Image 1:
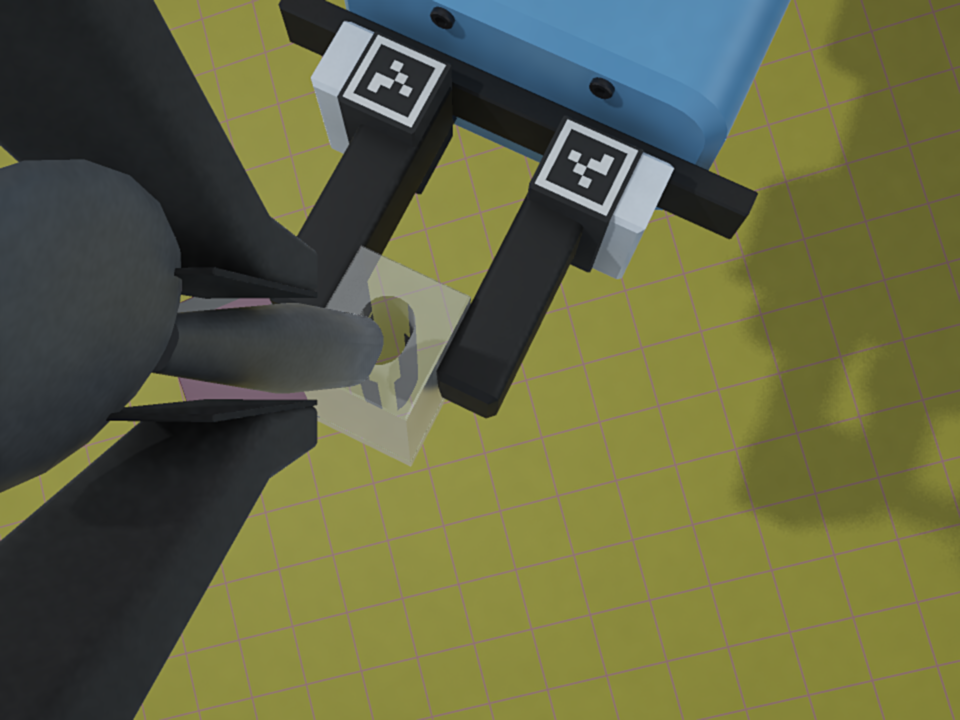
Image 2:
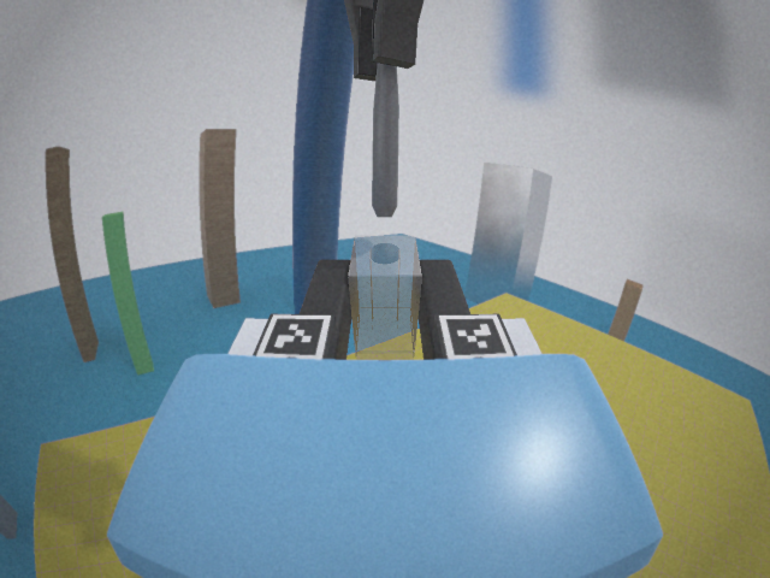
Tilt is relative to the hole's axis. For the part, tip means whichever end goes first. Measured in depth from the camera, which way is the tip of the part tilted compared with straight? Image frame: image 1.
Away from the camera
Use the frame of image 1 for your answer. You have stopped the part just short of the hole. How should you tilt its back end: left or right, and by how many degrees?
Right, 13°
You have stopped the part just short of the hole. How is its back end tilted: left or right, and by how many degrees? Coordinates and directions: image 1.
Left, 13°
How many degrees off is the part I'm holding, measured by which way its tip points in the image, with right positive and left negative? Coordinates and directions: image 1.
13°
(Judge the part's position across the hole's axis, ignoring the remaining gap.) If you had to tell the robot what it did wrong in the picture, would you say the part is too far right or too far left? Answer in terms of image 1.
I'd say it's too far left.
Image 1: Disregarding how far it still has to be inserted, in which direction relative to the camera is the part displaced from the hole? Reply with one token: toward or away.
toward
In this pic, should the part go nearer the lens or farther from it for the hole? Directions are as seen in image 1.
Farther
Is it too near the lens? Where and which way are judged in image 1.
Yes
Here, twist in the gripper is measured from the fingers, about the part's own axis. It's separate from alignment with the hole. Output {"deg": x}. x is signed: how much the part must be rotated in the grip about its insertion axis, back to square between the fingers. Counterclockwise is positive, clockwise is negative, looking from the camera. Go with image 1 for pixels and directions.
{"deg": 27}
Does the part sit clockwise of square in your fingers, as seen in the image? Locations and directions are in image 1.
Yes
